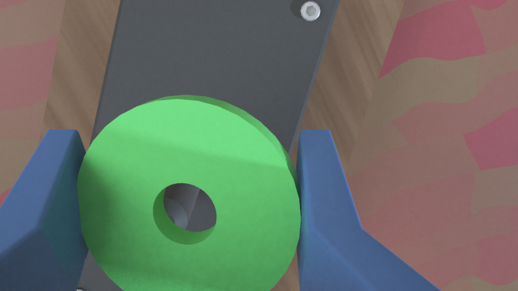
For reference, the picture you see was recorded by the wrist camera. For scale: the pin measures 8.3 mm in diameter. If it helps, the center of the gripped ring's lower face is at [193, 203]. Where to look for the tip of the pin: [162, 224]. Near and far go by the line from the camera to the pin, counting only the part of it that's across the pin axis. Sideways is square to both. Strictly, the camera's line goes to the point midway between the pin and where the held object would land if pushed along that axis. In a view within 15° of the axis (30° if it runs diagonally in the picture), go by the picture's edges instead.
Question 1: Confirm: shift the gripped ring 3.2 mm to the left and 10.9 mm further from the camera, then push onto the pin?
No. Tilt the gripped ring's rear end 7.8° to the right and 4.3° nearer to the camera, pivoting on its leading end. Then make that move, and slide it straight on.
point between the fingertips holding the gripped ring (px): [193, 168]
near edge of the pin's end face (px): [166, 213]
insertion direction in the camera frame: [0.00, -0.24, 0.97]
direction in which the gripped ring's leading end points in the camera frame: [0.15, -0.24, 0.96]
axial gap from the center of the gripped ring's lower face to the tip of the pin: 12.6 mm
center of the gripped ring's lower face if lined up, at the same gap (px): [145, 258]
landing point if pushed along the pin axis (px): [202, 177]
